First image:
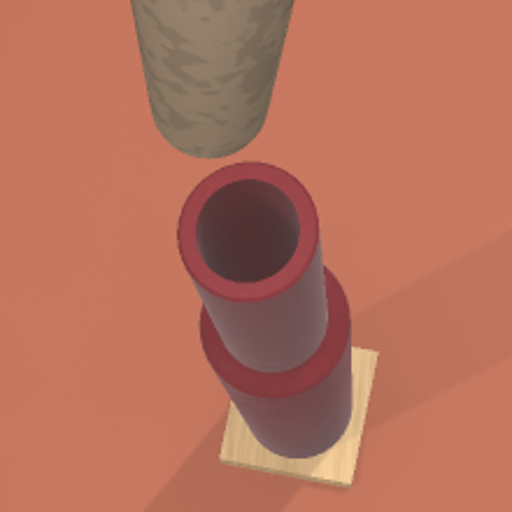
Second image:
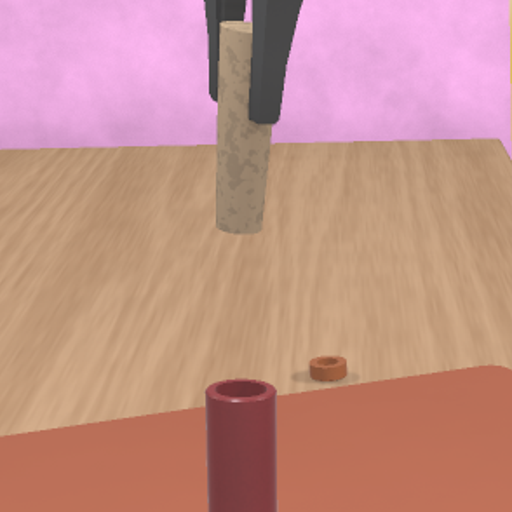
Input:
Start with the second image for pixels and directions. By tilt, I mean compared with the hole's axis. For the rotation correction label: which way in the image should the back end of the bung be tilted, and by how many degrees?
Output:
Left, 4°
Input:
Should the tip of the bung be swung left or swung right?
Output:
It should be swung right.
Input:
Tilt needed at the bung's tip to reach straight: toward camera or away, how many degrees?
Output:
Toward, 6°
